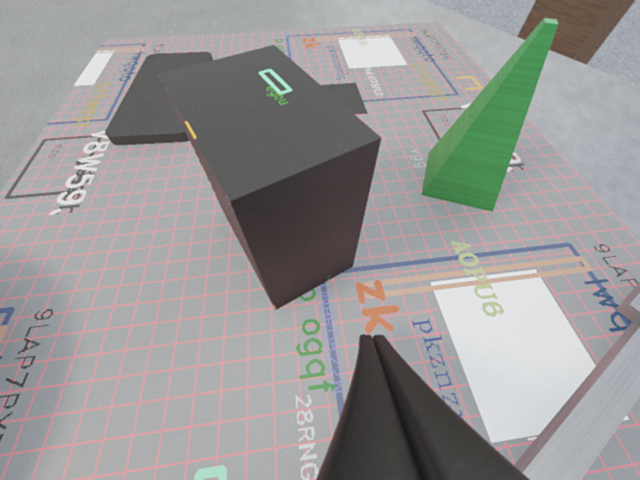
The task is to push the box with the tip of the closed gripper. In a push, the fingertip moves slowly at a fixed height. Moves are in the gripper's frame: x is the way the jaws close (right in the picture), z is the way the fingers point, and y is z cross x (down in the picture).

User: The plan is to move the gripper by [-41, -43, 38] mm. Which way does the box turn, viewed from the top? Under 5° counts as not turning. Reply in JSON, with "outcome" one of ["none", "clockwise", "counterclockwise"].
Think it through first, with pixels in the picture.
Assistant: The push goes from [371, 348] to [293, 244].
In the picture, it goes mostly up.
The center of mass is at [274, 189]. Projected to the push's height, it's at [282, 227].
The push's line passes through the center of mass.
Pushing up, through the center of mass, slides it with almost no turn.
Answer: {"outcome": "none"}
